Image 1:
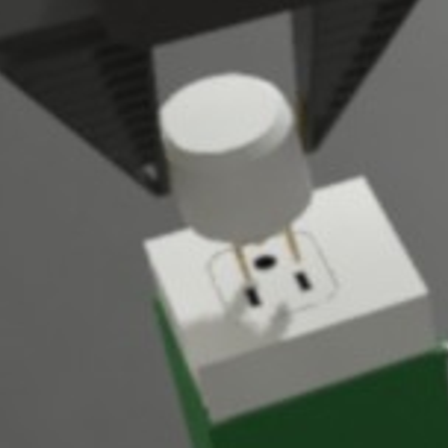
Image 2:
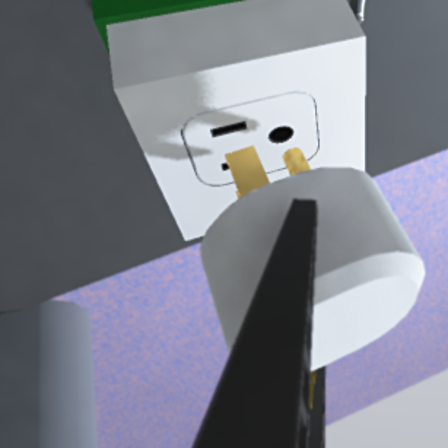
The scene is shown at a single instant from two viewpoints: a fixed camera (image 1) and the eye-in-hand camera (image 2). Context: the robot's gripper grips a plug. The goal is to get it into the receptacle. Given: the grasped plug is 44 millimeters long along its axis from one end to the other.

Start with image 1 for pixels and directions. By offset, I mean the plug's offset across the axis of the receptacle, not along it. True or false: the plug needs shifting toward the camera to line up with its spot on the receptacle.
True

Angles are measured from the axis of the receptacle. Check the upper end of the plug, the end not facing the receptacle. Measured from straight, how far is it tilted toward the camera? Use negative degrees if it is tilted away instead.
-4°

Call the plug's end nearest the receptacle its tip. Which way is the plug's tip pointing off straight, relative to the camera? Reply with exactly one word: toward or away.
toward

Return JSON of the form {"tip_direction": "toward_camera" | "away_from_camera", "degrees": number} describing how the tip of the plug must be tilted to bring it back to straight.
{"tip_direction": "away_from_camera", "degrees": 4}

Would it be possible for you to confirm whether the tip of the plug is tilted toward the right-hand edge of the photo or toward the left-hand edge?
It is tilted toward the right-hand edge.

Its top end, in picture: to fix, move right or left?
right

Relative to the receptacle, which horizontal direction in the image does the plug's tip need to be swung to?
Left
